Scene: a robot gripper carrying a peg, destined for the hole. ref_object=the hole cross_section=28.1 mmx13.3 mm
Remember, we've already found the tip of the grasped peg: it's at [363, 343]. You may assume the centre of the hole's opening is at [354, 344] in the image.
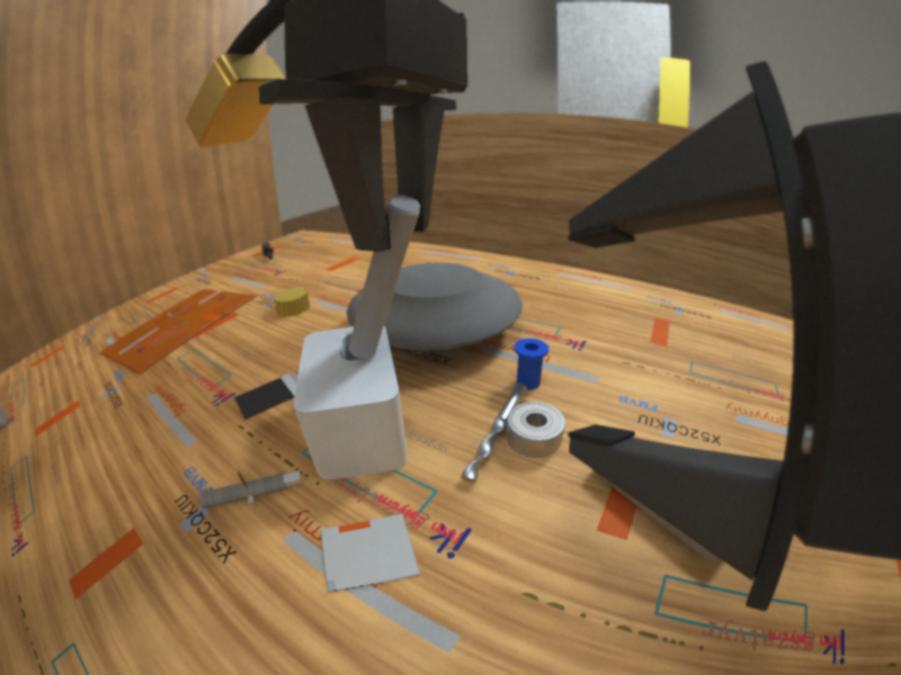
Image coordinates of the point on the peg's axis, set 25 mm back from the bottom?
[375, 299]
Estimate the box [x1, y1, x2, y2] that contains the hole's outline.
[341, 331, 368, 359]
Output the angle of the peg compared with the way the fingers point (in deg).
21°
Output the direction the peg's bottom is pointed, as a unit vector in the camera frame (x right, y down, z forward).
[-0.34, 0.81, 0.48]
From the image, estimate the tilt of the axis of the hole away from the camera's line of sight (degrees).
61°
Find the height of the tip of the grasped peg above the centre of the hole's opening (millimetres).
3.2 mm
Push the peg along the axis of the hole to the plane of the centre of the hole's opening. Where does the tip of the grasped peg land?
[364, 349]
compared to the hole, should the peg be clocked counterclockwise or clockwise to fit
counterclockwise
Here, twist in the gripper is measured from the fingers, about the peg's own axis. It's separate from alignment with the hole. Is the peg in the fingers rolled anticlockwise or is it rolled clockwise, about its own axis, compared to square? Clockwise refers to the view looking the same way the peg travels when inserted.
anticlockwise
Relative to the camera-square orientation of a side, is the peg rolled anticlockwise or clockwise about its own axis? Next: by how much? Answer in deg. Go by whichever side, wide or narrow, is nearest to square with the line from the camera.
0°
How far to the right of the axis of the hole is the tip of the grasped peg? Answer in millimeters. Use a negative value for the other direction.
4.7
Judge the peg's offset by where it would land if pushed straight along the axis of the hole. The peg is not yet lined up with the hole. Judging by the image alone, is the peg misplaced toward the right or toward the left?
Toward the right
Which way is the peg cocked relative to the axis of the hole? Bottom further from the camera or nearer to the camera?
further
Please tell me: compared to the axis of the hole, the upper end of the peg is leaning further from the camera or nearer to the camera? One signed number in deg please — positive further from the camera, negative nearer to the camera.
-8
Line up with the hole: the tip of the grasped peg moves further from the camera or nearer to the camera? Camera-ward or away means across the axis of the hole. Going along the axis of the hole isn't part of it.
further
